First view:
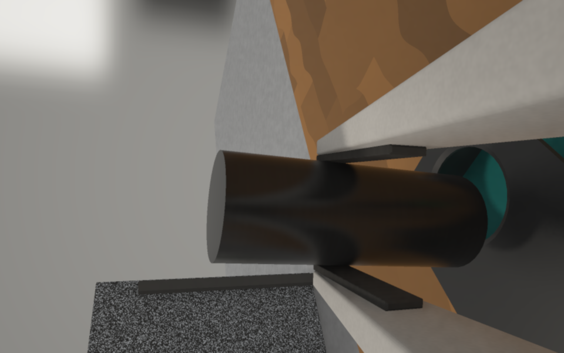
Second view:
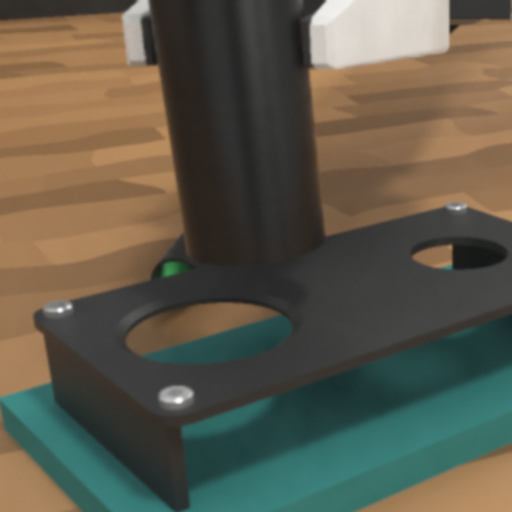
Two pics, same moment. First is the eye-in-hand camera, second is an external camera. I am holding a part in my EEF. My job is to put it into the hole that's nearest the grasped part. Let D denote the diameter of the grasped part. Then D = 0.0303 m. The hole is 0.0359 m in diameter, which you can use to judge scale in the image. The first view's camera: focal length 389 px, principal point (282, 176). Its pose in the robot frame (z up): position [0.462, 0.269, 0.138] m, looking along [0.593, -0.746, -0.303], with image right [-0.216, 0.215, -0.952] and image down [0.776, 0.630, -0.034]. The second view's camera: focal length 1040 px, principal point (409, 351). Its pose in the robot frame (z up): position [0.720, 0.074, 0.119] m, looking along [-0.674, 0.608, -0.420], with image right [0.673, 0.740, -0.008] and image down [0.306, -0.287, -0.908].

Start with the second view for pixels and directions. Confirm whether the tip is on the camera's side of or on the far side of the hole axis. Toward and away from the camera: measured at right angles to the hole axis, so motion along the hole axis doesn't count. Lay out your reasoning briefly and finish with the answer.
The second view: tip at (256, 243), hole at (209, 324)
The first view: tip at (450, 220), hole at (463, 194)
Let g be the gap along the axis, d the offset away from the second view's camera, and s the offset to the right in the second view
s ≈ 11.5 mm
In the second view it looks 16.7 mm out along the axis: 0.92 g + 0.39 d - 0.01 s = 16.7
In the first view it looks 3.7 mm out along the axis: 0.74 g - 0.65 d - 0.2 s = 3.7
Solving: g = 15.0 mm, d = 7.8 mm
So: Far side
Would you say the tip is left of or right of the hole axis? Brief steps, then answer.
Tip at (256, 243), hole at (209, 324)
Gap along the axis ≈ 15.0 mm
Pushed straight in, it lands at (261, 306)
Its miss has a component of 52.9 px right
Scale that way ≈ 4.6 px/mm
Offset = 52.9 / 4.6 = 11.5 mm
So: Right
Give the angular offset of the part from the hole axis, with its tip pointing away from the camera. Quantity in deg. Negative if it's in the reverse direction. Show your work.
Tip at (256, 243)
30 mm back along its center line: (239, 104)
If it were straight, that would be at (246, 104)
The difference has a component of 0.7 px away from the camera
At about 0.99 px/mm, that's 0.7 / 0.99 = 0.7 mm
Its back end leans asin(0.7 / 30) = 1° that way, so its tip points towards the camera
So: -1
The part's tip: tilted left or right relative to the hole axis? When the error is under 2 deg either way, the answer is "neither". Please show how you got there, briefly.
Tip at (256, 243)
30 mm back along its center line: (239, 104)
If it were straight, that would be at (246, 104)
The difference has a component of 7.1 px left
At about 4.89 px/mm, that's 7.1 / 4.89 = 1.5 mm
Its back end leans asin(1.5 / 30) = 3° that way, so its tip points right
So: Right
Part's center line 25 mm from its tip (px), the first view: (385, 216)
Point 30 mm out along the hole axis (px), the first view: (393, 193)
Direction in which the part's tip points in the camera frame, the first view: [0.95, 0.09, 0.31]
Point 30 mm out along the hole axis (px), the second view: (196, 189)
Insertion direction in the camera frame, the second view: [0.01, 0.91, 0.42]
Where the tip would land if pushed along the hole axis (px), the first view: (486, 220)
